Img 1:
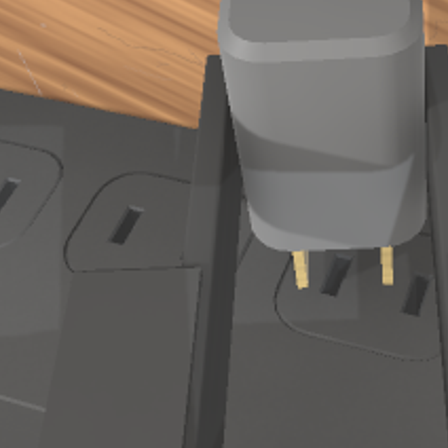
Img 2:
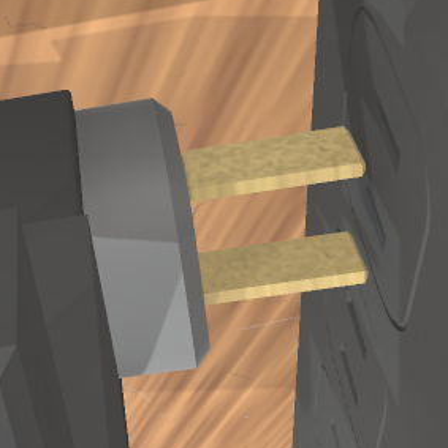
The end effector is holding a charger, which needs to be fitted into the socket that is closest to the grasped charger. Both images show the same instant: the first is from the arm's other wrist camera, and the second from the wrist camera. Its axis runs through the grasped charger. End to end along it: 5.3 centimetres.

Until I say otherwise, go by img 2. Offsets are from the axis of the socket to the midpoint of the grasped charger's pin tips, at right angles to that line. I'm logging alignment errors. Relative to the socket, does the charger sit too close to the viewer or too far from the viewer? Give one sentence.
It sits too far from the viewer.
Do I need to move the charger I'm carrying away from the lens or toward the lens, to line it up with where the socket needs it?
I need to move it toward the lens.
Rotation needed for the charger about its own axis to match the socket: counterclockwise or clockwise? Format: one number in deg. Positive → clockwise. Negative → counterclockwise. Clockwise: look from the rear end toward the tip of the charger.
+19
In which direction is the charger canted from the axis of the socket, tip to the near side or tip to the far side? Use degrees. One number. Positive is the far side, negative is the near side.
0
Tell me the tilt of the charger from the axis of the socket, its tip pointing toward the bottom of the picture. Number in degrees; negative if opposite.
0
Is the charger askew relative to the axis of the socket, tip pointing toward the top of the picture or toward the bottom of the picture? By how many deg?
0 deg
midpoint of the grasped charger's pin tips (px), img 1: [345, 270]
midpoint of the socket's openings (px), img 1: [376, 284]
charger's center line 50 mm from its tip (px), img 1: [321, 14]
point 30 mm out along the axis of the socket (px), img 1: [368, 147]
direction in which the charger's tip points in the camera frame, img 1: [0.06, 0.73, 0.69]
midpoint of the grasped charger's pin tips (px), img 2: [358, 204]
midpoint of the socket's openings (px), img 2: [378, 173]
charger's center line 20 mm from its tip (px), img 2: [149, 235]
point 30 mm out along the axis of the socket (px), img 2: [55, 222]
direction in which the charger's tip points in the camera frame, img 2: [0.98, -0.16, -0.11]
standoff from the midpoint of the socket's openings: 1.5 mm
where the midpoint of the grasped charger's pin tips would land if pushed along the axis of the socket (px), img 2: [374, 202]
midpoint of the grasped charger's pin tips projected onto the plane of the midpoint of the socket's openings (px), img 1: [345, 276]
